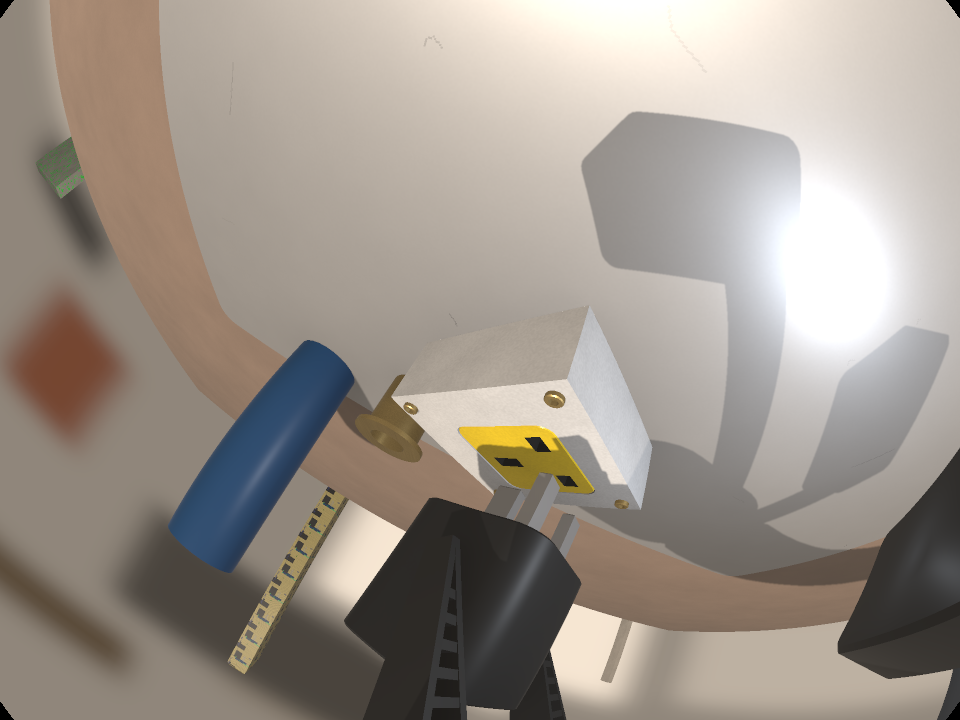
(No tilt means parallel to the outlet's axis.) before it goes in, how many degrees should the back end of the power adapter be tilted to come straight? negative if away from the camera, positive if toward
-3°
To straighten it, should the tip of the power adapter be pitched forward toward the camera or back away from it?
The tip should be pitched forward toward the camera.
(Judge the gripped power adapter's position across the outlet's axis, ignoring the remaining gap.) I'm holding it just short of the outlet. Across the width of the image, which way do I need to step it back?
To the left.
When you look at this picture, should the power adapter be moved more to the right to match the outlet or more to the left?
left
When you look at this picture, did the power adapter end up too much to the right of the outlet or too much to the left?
right
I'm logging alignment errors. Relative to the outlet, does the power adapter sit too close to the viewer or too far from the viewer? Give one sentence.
It sits too close to the viewer.
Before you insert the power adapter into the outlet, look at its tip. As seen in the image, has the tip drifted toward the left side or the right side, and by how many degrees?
The right side, 6 degrees
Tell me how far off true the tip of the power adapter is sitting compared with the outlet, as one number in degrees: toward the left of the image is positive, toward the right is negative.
-6°
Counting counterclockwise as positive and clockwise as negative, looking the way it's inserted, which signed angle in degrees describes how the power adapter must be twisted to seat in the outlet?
5°
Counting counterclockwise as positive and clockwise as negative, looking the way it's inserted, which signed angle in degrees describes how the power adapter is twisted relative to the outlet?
-5°
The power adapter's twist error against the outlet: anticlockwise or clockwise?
The twist error is clockwise.
